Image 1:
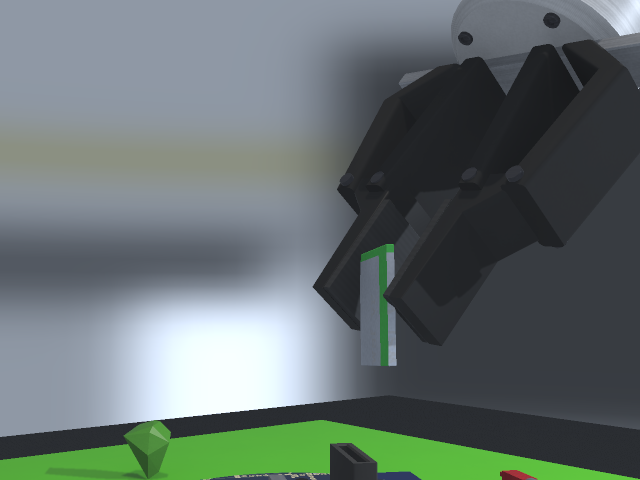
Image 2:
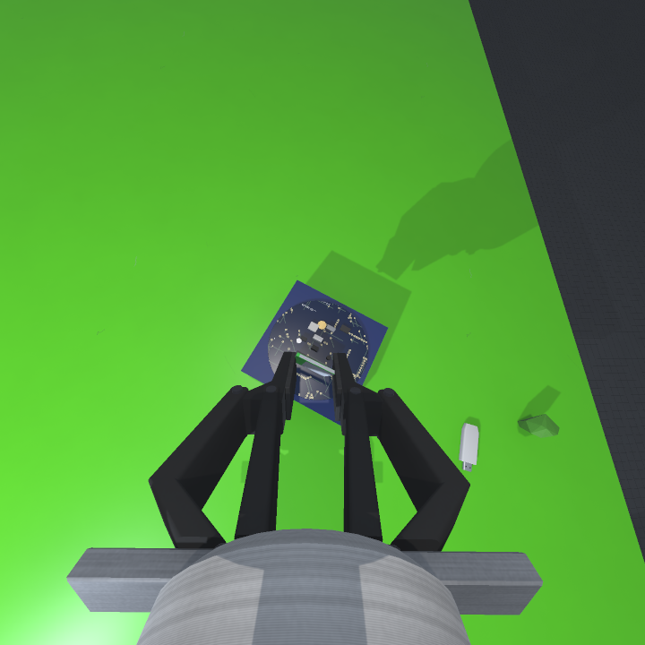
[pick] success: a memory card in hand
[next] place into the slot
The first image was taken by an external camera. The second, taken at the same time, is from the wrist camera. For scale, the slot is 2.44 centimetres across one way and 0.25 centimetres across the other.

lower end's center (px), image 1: (377, 365)
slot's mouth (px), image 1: (352, 452)
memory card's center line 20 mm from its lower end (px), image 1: (376, 292)
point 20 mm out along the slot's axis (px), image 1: (352, 377)
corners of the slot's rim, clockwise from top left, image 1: (337, 444), (346, 444), (368, 461), (359, 461)
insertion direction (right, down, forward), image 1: [0.00, 1.00, -0.06]
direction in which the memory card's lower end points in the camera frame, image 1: [0.01, 0.99, -0.14]
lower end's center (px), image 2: (309, 367)
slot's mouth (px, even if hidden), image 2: (311, 362)
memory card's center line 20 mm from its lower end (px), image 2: (313, 365)
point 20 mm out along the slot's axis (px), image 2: (313, 358)
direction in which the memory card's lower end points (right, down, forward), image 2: [-0.17, 0.23, 0.96]
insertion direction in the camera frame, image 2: [-0.10, 0.27, 0.96]
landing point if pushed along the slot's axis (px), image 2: (307, 370)
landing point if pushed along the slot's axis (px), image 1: (377, 451)
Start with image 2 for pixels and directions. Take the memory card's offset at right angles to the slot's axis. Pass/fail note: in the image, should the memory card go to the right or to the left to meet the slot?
To the right
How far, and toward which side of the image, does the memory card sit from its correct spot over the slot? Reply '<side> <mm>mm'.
left 3mm
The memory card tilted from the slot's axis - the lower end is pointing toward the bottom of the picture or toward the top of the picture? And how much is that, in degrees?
2.3° up
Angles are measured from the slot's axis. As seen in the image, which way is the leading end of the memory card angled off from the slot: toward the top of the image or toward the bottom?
top
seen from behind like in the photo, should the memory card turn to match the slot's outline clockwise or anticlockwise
clockwise
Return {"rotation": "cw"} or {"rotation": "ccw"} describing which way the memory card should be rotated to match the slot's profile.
{"rotation": "cw"}
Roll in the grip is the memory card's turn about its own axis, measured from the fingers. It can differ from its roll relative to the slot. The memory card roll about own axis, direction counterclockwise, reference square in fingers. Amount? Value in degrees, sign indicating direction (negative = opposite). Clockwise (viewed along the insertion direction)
-23.8
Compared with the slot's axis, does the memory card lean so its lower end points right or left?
left
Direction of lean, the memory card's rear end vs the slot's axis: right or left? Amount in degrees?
3.9° right
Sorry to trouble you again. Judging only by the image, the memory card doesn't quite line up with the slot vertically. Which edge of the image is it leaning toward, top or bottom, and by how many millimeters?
Bottom, 6 mm
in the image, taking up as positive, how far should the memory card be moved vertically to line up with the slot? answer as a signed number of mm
+6 mm
